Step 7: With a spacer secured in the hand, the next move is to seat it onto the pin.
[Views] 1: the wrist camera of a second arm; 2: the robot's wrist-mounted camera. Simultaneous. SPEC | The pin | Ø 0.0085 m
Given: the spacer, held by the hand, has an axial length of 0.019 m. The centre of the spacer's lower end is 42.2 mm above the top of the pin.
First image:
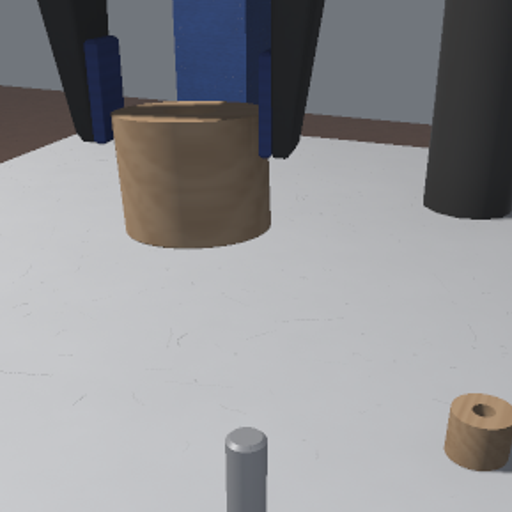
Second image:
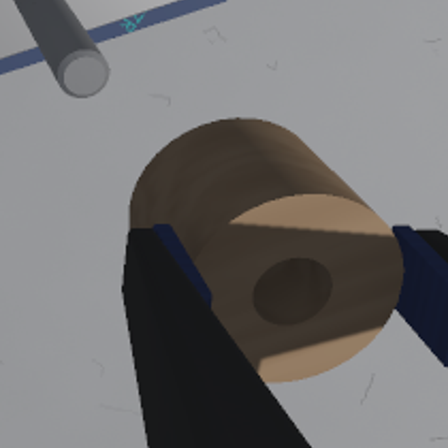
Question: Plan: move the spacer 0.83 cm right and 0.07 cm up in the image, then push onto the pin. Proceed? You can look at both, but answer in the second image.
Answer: No. That move goes the wrong way. Tilt the spacer's back end 3° left, pivoting on its leading end. Shift the spacer 0.83 cm left and 0.07 cm up in the image. Then guide it straight on.
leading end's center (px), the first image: [199, 227]
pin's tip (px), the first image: [246, 436]
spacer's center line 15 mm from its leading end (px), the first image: [192, 137]
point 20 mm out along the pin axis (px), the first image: [245, 348]
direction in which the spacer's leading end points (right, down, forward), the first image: [0.00, 0.89, 0.46]
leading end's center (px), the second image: [224, 204]
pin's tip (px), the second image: [84, 76]
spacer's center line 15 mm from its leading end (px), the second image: [276, 271]
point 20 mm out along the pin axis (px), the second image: [115, 127]
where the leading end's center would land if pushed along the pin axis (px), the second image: [135, 80]
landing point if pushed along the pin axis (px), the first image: [207, 429]
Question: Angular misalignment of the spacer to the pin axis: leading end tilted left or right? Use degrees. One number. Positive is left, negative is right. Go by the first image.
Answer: -3
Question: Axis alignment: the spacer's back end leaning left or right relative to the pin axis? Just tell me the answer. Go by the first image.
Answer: left
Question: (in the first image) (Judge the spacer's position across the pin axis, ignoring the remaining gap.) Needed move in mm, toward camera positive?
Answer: 3.0 mm
